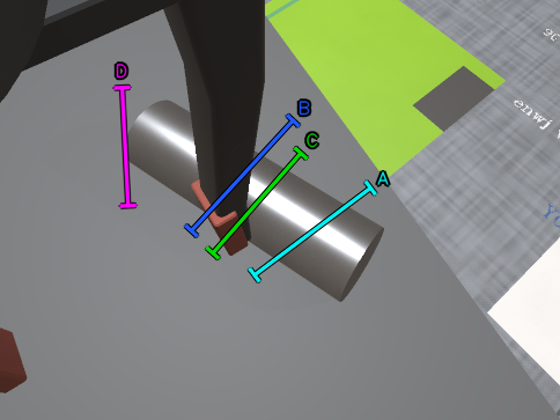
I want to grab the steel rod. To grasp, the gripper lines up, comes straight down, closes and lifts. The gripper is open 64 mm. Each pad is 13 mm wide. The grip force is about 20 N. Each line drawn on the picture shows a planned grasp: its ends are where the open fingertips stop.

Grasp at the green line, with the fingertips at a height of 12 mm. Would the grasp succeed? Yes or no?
Yes
